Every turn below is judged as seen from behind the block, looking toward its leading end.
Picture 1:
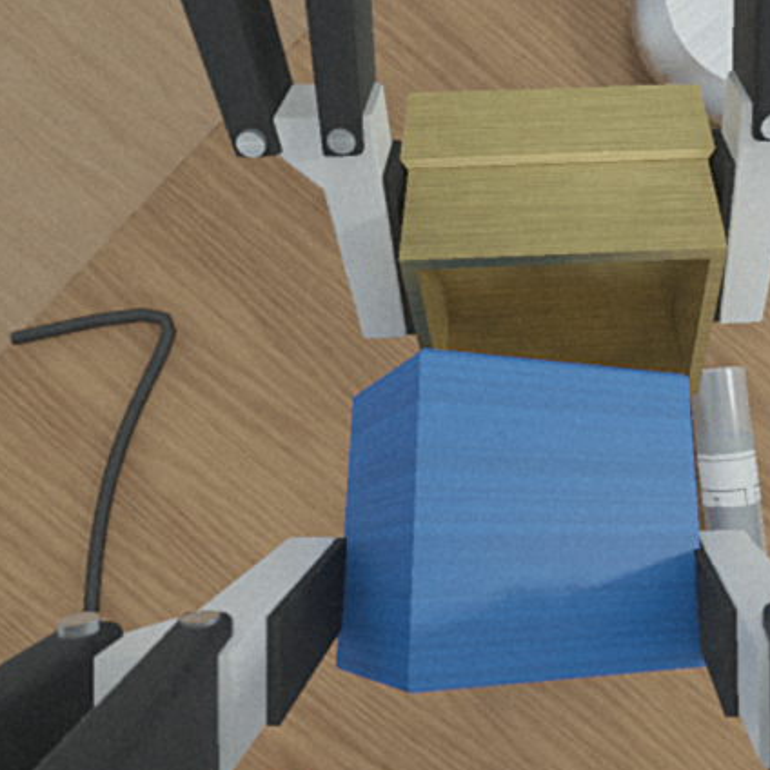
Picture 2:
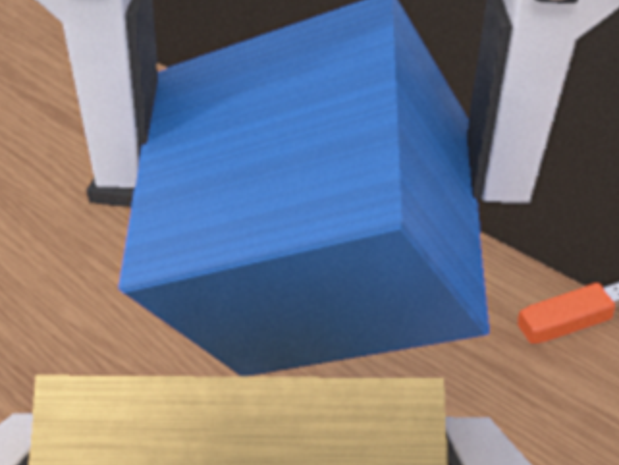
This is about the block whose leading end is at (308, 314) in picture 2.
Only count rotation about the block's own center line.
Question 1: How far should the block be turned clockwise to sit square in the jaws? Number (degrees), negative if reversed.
-28.0
